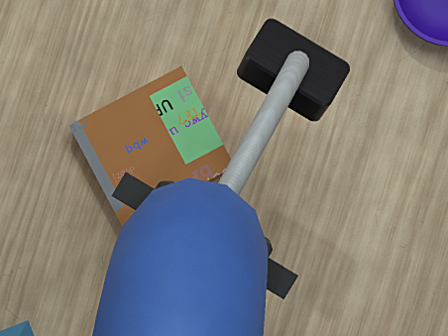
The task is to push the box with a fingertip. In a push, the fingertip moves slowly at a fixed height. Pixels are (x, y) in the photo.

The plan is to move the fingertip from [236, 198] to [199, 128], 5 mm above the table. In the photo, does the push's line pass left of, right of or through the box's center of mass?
Right of it

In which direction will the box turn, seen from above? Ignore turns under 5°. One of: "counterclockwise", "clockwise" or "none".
counterclockwise
